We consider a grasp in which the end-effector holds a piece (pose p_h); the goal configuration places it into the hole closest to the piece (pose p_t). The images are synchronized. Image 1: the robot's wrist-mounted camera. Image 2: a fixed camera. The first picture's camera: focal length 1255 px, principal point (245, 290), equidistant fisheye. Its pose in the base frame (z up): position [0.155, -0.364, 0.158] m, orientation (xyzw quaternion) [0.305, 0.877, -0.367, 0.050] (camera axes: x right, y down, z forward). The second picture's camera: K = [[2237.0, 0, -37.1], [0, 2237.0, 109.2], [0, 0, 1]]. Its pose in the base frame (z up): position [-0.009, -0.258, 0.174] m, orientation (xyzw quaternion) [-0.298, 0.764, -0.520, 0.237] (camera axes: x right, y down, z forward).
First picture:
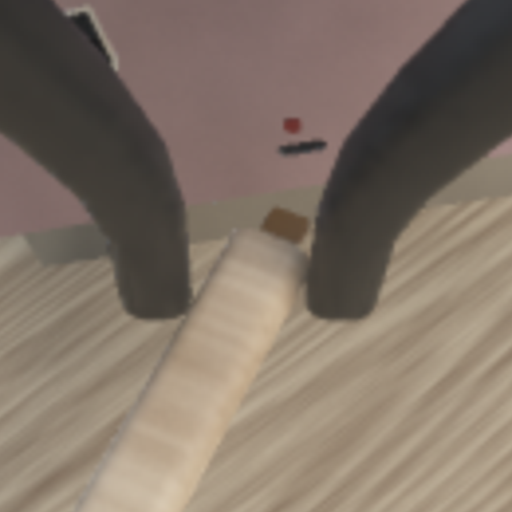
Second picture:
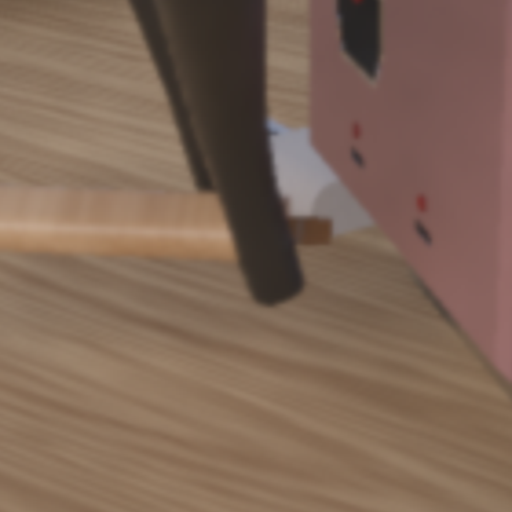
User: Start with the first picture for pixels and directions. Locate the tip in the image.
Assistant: (292, 214)

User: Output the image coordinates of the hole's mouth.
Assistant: (302, 148)

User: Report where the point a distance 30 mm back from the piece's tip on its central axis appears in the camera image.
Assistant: (154, 463)

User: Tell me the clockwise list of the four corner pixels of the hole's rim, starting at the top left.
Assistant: (279, 148), (322, 140), (325, 148), (282, 155)

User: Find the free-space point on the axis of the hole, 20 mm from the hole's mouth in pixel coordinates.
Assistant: (291, 293)

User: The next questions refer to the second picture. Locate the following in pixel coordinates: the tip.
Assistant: (332, 231)

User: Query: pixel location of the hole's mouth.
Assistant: (422, 232)

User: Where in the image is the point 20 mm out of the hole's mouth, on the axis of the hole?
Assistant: (253, 251)

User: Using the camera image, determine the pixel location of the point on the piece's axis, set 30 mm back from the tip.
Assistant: (73, 220)

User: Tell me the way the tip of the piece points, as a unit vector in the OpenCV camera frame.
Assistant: [0.97, 0.03, -0.24]

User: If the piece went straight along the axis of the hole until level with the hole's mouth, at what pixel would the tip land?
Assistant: (423, 221)

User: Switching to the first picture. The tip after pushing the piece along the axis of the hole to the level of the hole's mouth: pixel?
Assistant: (298, 139)

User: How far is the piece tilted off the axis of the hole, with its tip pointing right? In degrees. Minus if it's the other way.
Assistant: 21

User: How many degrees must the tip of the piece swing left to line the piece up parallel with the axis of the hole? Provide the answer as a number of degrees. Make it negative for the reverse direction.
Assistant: 21

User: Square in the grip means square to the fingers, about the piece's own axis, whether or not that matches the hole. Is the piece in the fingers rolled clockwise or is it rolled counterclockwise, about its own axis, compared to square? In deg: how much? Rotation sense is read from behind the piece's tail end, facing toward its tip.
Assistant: Unclear from this view: somewhere between 9° clockwise and 21° counterclockwise. I'd look again from closer, or from another side.

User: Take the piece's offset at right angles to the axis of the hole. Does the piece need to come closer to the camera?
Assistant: No.

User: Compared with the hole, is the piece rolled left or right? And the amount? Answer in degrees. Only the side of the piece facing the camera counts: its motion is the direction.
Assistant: Can't tell exactly from this view: probably between 15° right and 45° right. A closer look or another angle would help.

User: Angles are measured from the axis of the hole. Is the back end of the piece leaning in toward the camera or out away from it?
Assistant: away

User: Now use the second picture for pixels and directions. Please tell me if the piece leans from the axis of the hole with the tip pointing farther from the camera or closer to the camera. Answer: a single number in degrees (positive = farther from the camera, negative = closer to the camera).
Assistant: -20

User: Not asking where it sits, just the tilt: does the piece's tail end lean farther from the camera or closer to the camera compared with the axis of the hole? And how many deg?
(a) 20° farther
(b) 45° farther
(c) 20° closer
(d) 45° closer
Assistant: a
